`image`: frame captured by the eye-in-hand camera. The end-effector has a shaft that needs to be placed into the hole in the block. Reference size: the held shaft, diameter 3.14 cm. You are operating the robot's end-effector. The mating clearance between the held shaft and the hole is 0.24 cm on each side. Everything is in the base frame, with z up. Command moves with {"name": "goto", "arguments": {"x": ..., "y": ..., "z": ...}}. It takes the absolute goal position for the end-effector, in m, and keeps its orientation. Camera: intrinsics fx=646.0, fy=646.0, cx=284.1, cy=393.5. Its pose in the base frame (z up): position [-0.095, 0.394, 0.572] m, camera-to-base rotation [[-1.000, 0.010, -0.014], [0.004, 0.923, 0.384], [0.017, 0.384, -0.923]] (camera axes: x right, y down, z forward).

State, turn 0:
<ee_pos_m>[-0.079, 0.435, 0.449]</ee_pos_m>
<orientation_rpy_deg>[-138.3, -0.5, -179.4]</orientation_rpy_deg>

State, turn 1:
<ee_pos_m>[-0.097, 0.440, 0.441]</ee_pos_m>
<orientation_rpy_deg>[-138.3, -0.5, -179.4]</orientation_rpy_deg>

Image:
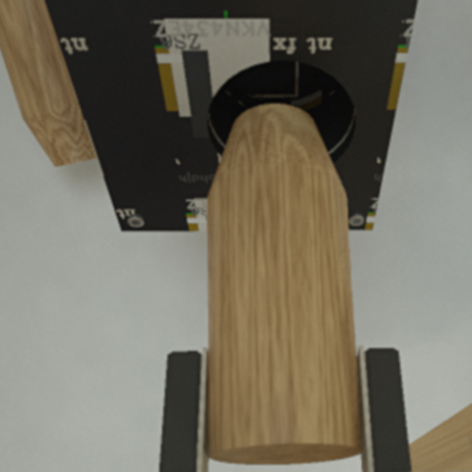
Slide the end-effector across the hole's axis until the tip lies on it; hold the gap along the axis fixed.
{"name": "goto", "arguments": {"x": -0.099, "y": 0.444, "z": 0.438}}
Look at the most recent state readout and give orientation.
[-138.3, -0.5, -179.4]
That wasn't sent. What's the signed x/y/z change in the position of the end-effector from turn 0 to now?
[-0.018, 0.005, -0.008]
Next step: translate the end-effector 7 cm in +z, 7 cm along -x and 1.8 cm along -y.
{"name": "goto", "arguments": {"x": -0.167, "y": 0.422, "z": 0.511}}
